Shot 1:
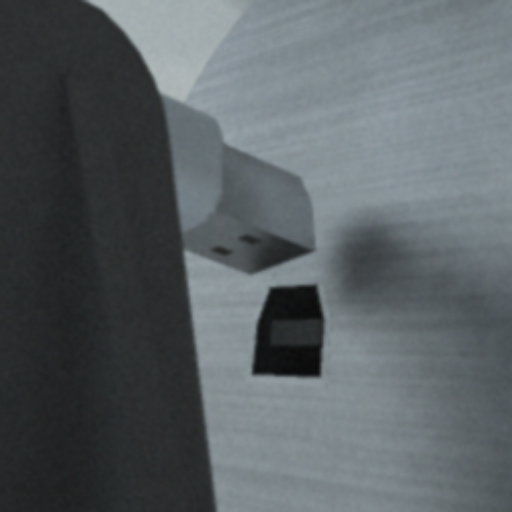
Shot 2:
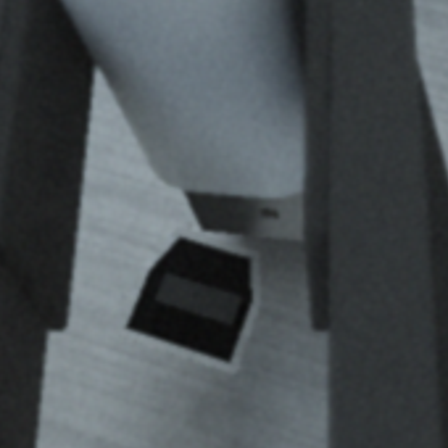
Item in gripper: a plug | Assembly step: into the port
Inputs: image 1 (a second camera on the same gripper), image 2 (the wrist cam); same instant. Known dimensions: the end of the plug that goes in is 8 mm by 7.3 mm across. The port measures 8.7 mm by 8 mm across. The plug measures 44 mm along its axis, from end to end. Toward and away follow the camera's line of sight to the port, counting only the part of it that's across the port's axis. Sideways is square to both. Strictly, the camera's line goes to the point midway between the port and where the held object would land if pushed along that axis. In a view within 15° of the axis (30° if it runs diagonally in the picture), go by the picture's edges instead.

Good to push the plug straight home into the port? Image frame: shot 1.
No. Roll the plug 12° clockwise, as seen from its rear end. Shift the plug 8 mm down in the image and 1 mm away from the camera. Then guide it straight in.
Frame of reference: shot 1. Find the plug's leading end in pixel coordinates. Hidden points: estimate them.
[282, 225]
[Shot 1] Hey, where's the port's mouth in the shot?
[289, 330]
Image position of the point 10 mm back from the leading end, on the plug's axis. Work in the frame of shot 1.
[196, 189]
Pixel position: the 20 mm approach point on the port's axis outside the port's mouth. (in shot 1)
[112, 266]
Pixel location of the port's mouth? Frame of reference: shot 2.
[196, 295]
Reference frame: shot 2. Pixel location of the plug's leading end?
[262, 190]
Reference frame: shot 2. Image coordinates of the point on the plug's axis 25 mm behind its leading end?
[211, 41]
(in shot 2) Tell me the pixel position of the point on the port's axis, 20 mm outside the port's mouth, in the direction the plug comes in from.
[145, 205]
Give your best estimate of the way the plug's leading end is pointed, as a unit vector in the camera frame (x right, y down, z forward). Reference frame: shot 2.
[0.07, 0.53, 0.84]
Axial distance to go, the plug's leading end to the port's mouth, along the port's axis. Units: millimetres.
5 mm
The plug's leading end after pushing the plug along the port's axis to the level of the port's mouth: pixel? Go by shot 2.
[269, 212]
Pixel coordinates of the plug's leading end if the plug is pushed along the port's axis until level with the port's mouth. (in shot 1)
[321, 241]
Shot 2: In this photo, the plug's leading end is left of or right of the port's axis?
right
